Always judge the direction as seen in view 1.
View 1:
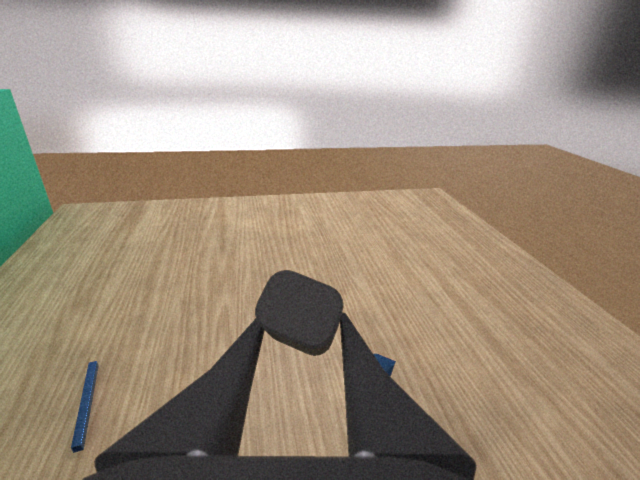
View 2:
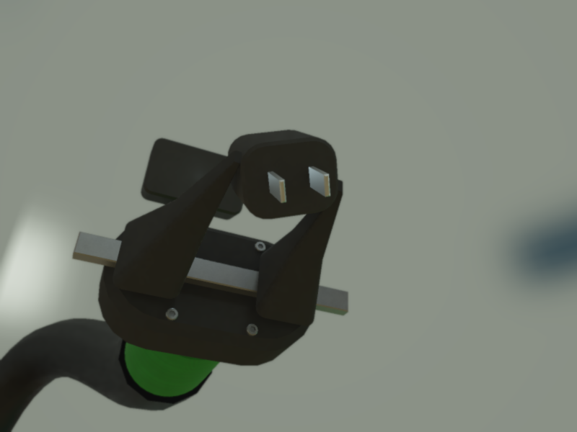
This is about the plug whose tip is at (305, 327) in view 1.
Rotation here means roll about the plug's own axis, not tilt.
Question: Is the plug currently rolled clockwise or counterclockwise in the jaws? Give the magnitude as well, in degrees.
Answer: clockwise, 22°
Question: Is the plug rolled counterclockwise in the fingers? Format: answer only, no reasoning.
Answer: no
